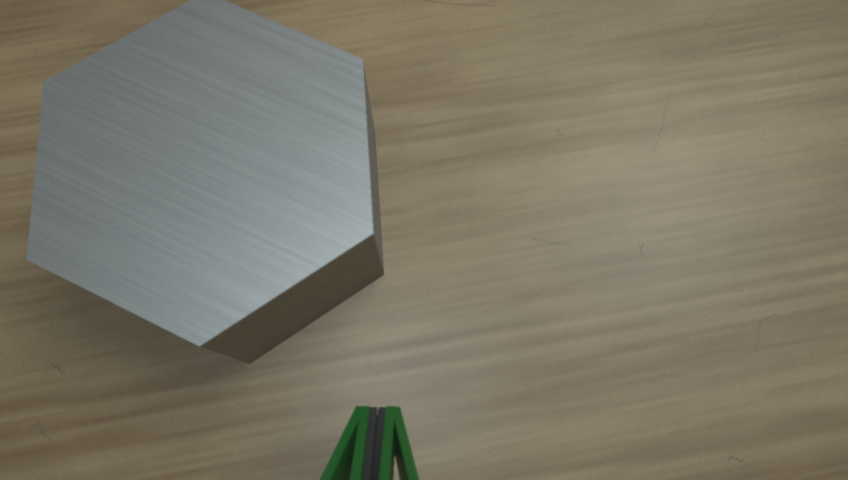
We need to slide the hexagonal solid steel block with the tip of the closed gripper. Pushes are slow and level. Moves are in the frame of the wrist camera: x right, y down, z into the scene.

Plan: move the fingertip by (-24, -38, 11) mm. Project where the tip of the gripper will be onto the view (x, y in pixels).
(281, 248)

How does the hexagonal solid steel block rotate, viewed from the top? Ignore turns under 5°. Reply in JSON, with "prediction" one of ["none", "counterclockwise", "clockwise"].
{"prediction": "none"}

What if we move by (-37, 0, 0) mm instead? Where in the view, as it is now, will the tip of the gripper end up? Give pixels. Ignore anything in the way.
(211, 422)
